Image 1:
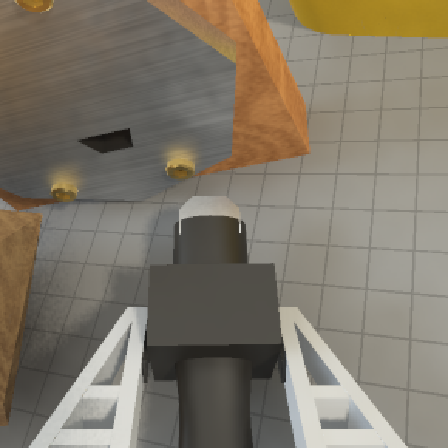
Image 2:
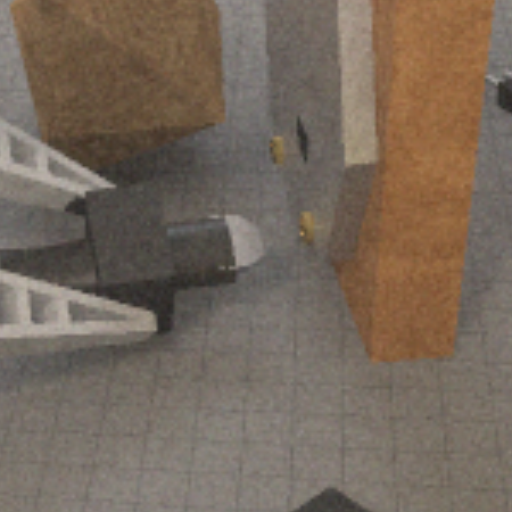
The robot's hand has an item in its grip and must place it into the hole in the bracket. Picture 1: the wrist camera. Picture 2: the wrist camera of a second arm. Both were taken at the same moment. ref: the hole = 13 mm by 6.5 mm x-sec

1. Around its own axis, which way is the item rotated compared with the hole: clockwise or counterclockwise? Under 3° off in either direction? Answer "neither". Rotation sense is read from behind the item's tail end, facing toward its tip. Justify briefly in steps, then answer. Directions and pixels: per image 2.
Across its tip, its midline runs from [256, 231] to [263, 259]
Matched to the hole, that would run from [256, 236] to [264, 254]
So it's rolled about 23° clockwise
=> Clockwise
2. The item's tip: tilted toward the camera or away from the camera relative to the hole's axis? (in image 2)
Away
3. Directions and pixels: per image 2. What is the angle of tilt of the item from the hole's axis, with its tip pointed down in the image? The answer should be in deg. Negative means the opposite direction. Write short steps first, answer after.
Tip at [260, 245]
30 mm back along its center line: [106, 265]
If it were straight, that would be at [105, 260]
The difference has a component of 4.3 px down in the image
At about 5.09 px/mm, that's 4.3 / 5.09 = 0.8 mm
Its tail end leans asin(0.8 / 30) = 2° that way, so its tip points up in the image
=> -2
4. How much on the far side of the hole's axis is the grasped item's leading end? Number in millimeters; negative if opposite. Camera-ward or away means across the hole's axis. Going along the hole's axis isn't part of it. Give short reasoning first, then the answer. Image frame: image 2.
Image 2: tip at [260, 245], hole at [302, 140]
Image 1: tip at [208, 200], hole at [110, 142]
Let g be the gap along the axis, d the offset away from image 2's camera, and s the offset downward in image 2
s ≈ 19.8 mm
In image 2 it looks 9.4 mm out along the axis: 0.98 g + 0.18 d - 0.01 s = 9.4
In image 1 it looks 22.0 mm across the axis (right is positive): -0.39 d + 0.92 s = 22.0
Solving: g = 11.6 mm, d = -9.7 mm
=> -9.7
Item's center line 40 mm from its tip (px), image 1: [214, 409]
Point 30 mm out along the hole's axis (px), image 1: [89, 275]
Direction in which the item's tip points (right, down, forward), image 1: [-0.01, -0.78, 0.62]
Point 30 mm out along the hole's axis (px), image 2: [151, 156]
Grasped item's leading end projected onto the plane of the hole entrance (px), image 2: [320, 239]
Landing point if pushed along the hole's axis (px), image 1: [210, 154]
